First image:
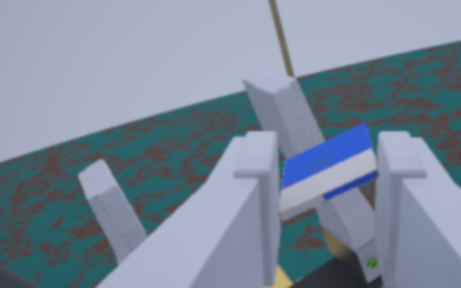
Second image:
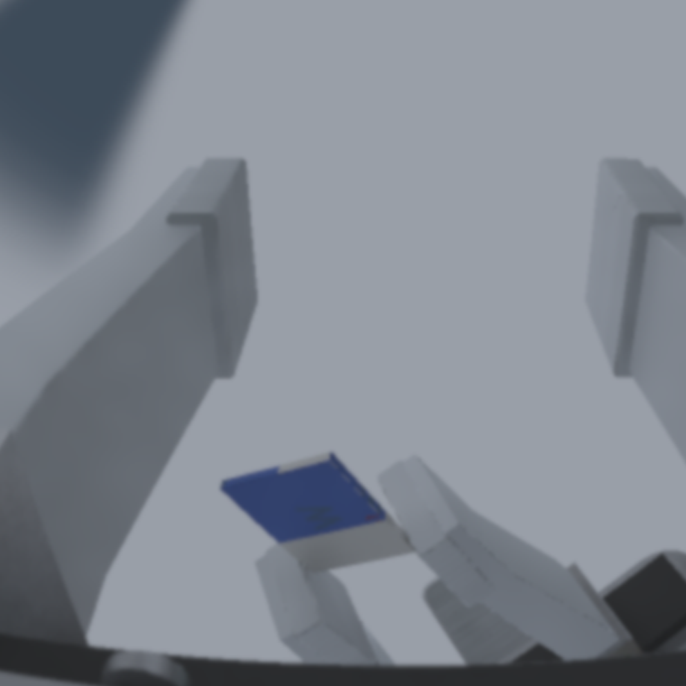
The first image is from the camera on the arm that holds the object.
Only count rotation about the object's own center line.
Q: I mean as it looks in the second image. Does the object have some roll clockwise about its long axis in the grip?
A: yes

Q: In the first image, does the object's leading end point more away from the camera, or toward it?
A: away
